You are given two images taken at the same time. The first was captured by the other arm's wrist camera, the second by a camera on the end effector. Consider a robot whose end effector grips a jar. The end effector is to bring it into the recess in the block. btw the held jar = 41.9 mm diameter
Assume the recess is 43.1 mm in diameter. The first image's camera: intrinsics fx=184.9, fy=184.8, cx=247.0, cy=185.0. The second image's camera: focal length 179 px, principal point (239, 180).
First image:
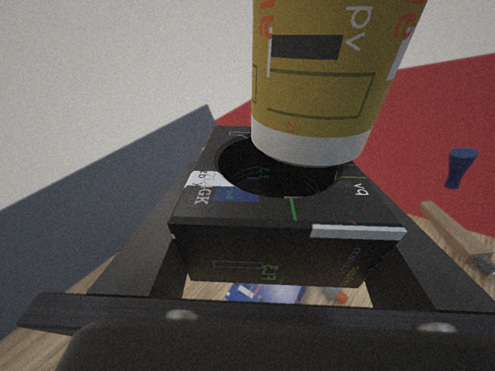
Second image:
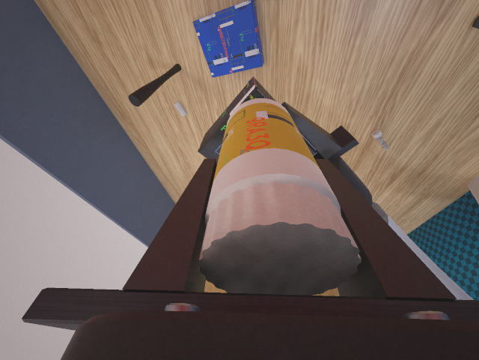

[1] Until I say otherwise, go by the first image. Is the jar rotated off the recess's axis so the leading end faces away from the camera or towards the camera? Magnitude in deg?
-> 0 degrees
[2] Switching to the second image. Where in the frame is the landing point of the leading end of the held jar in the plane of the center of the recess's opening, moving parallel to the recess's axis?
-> (258, 131)
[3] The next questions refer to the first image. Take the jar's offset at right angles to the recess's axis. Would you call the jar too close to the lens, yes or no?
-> No
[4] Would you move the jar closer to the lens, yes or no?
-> Yes
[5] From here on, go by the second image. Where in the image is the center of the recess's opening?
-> (256, 151)
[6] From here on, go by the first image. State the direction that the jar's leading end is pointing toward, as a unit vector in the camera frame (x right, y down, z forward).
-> [0.00, 0.78, 0.63]
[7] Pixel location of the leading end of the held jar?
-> (302, 141)
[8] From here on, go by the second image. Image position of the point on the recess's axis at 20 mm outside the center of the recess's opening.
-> (258, 168)
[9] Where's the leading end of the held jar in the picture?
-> (258, 132)
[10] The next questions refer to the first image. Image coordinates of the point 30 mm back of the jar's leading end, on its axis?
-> (321, 50)
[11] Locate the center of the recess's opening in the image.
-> (276, 156)
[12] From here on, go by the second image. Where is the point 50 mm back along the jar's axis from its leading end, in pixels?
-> (264, 181)
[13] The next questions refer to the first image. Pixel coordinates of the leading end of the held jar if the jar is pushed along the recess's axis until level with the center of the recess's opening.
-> (302, 144)
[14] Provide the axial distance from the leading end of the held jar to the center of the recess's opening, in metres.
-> 0.001 m
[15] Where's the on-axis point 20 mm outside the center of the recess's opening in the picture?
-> (282, 98)
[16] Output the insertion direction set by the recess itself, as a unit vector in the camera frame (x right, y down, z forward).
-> [0.00, 0.78, 0.63]
